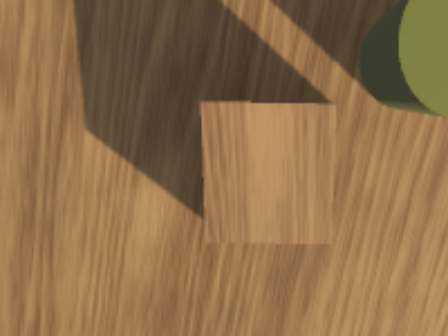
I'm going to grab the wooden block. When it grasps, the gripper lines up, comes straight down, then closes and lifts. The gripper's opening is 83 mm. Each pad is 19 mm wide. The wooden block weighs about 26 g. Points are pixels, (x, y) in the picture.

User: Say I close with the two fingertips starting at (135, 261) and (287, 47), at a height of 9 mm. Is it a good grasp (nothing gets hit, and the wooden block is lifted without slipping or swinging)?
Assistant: No
